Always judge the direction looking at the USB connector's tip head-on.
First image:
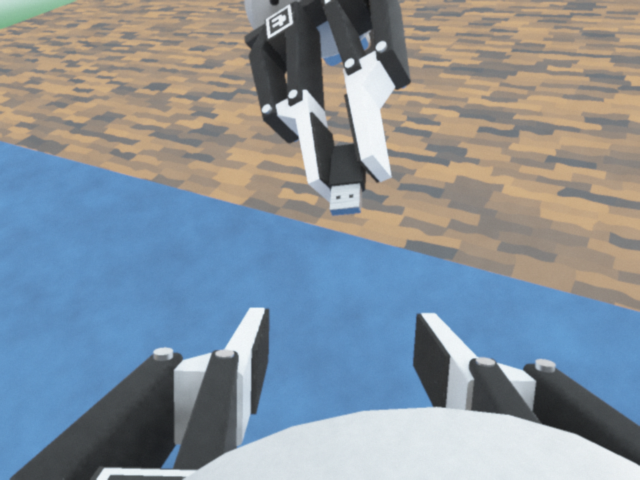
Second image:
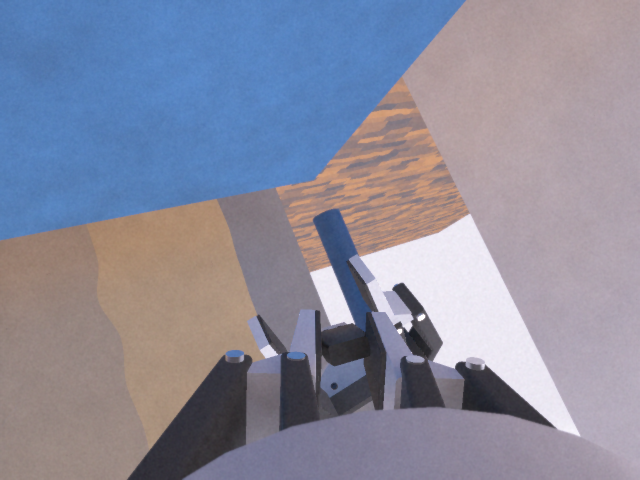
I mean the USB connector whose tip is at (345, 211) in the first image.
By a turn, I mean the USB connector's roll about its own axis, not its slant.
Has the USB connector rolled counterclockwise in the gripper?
No
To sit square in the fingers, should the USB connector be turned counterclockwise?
Yes
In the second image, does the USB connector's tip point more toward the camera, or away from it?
Away
